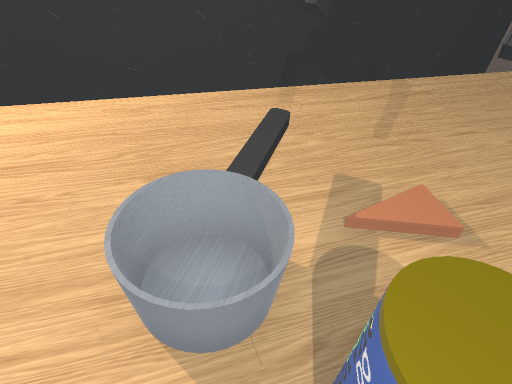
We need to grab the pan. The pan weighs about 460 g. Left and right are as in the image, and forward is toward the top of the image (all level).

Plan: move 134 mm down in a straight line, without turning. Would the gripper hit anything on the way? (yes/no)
no
